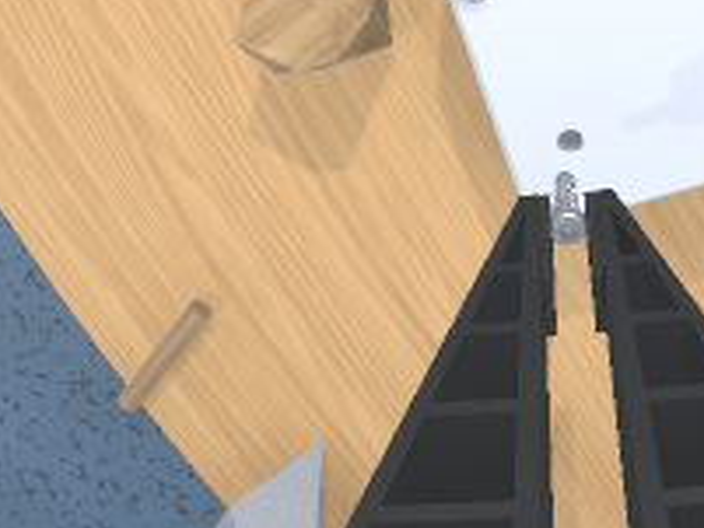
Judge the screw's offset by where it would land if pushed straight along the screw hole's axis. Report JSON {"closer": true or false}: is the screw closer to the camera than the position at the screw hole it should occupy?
{"closer": false}
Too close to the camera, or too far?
Too far.
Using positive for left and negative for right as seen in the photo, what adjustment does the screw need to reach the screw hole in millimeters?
-1.6 mm
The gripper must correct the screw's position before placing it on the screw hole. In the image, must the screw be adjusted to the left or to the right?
To the right
